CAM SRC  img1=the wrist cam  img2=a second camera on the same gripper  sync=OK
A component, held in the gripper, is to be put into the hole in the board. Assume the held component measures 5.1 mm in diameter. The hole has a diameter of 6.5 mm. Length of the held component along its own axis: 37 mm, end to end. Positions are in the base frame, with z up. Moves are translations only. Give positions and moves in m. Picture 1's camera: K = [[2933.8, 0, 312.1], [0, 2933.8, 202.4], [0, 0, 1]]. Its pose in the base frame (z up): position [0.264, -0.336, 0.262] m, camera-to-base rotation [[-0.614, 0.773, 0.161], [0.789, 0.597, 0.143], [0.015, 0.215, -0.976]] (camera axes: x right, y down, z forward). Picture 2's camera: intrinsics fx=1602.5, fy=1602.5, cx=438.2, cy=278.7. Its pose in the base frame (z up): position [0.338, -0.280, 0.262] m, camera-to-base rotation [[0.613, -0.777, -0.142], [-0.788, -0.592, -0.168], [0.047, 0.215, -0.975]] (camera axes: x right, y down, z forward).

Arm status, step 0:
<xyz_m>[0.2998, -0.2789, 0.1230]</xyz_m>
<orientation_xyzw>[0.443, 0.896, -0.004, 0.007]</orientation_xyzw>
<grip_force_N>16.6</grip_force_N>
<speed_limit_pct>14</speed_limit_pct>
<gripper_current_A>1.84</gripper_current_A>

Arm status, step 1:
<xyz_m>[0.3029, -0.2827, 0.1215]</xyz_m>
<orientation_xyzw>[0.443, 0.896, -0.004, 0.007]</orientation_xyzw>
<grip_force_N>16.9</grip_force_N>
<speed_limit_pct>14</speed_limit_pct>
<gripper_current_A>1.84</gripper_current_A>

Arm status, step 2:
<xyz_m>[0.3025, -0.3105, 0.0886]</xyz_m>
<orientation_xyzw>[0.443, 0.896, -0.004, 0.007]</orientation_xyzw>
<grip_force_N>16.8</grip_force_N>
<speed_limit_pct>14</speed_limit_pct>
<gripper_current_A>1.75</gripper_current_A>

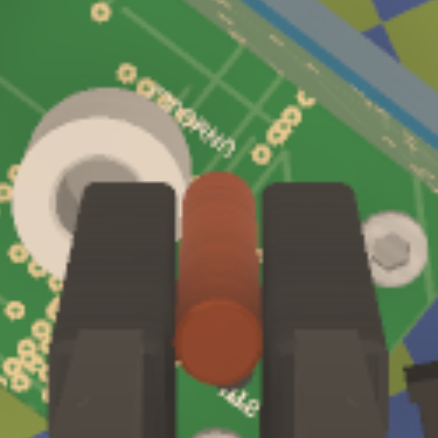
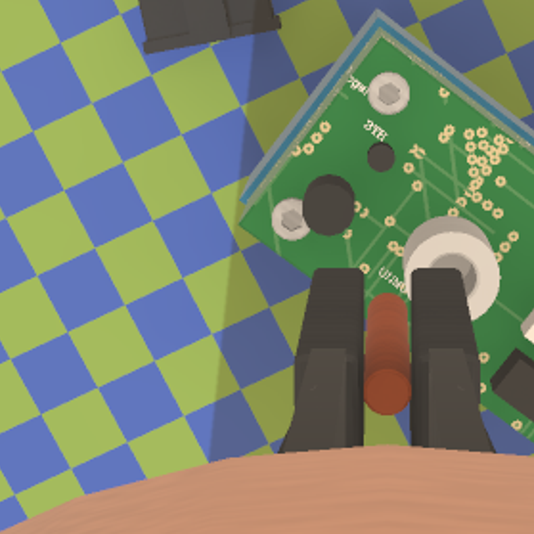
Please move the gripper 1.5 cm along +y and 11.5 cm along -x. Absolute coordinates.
[0.1875, -0.2955, 0.0886]
